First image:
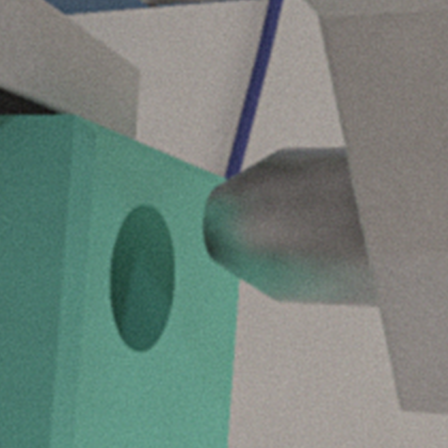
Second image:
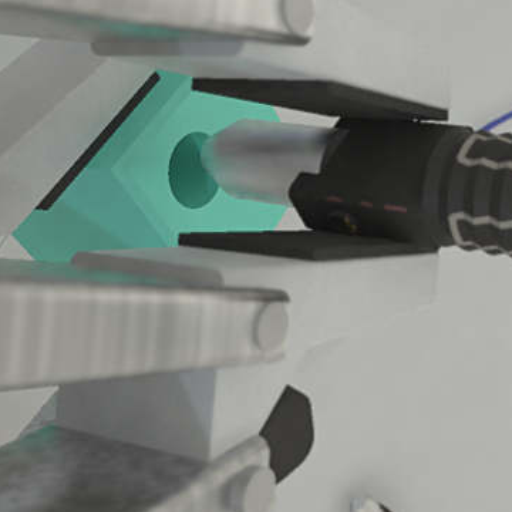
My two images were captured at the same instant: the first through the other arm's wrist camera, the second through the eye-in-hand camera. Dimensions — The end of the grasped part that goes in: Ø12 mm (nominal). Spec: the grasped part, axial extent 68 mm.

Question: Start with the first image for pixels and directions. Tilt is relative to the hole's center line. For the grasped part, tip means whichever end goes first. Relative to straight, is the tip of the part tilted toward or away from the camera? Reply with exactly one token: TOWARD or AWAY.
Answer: AWAY
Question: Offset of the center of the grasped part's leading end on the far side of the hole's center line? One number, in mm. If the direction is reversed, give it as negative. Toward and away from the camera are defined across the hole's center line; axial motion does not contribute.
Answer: -0.1
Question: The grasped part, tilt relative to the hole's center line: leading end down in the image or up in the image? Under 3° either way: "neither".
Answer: neither
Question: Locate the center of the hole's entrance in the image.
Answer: [144, 278]
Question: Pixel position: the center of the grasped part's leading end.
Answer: [221, 224]
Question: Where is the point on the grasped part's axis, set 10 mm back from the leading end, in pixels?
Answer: [338, 226]
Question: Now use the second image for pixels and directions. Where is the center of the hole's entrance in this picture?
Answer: [196, 170]
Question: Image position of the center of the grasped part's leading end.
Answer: [216, 154]
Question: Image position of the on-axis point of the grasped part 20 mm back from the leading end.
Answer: [324, 169]
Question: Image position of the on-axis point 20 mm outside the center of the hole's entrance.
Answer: [303, 178]
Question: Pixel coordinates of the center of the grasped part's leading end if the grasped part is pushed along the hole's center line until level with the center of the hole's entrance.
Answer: [181, 152]
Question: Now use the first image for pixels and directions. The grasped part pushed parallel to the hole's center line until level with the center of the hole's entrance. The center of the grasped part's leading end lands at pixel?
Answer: [145, 223]
